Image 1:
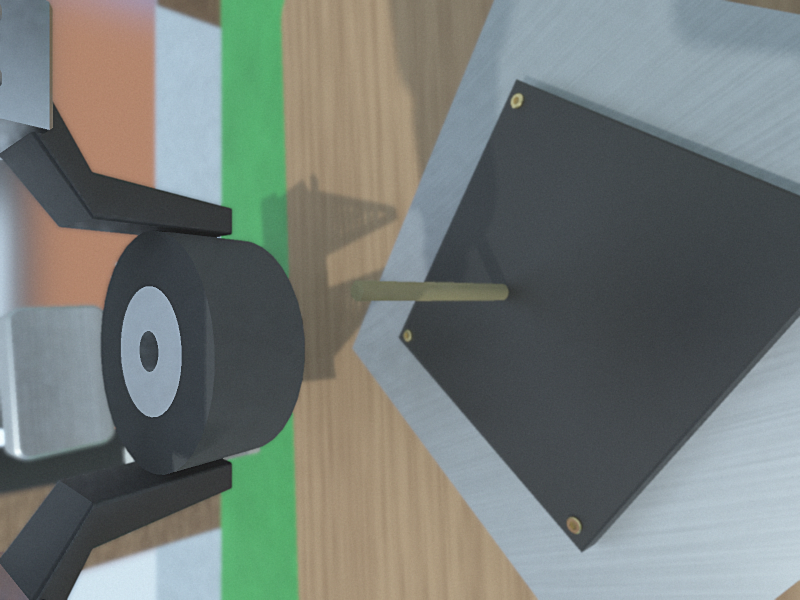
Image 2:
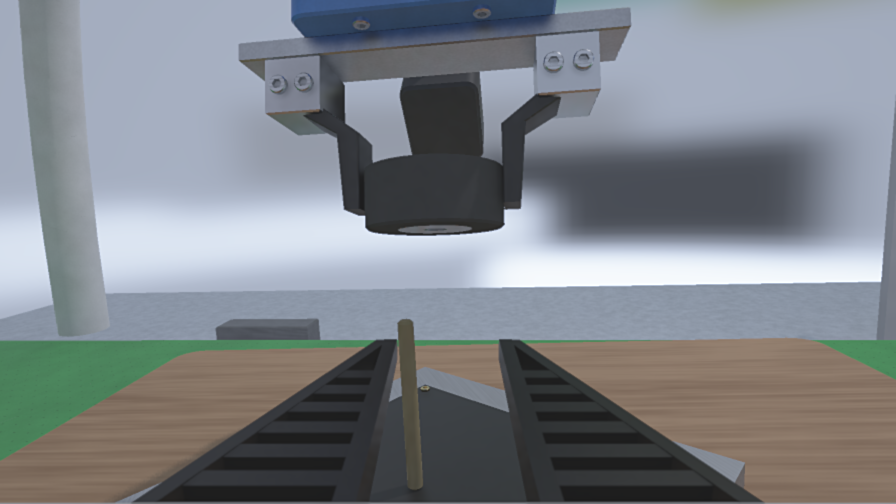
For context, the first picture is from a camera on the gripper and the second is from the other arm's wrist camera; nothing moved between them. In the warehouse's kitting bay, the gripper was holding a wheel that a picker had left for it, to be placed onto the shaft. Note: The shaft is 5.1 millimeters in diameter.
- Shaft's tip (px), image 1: (354, 290)
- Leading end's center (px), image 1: (239, 344)
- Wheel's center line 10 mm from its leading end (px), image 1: (192, 347)
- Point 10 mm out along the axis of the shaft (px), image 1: (318, 290)
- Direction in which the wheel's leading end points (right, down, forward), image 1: [0.62, 0.00, 0.79]
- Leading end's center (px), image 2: (435, 229)
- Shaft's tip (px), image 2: (405, 320)
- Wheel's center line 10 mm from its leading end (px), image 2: (434, 197)
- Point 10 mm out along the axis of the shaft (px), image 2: (403, 289)
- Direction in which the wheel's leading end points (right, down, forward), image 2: [0.03, 1.00, -0.06]
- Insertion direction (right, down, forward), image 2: [0.05, 0.99, 0.15]
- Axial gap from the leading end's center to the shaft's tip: 28.4 mm
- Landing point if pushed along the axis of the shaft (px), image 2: (439, 320)
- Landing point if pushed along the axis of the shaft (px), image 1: (354, 336)
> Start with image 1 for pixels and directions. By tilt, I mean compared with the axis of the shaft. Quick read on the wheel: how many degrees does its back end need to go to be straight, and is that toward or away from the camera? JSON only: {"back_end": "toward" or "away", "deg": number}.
{"back_end": "away", "deg": 12}
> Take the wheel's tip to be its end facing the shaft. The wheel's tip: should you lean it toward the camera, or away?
toward
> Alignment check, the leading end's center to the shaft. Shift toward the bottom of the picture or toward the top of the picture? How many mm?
11.1 mm up
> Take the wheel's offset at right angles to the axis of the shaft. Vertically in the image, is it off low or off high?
Low
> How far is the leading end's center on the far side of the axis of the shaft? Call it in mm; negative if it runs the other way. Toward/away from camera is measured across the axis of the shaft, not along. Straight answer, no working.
0.5
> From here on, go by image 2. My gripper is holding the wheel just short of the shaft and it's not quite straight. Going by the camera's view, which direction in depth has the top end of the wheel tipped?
Away from the camera
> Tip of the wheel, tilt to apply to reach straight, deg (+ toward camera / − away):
-12°
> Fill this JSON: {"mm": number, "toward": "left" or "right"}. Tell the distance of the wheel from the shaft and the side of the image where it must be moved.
{"mm": 10.9, "toward": "left"}
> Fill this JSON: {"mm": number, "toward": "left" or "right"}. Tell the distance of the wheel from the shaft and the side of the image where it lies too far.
{"mm": 10.9, "toward": "right"}
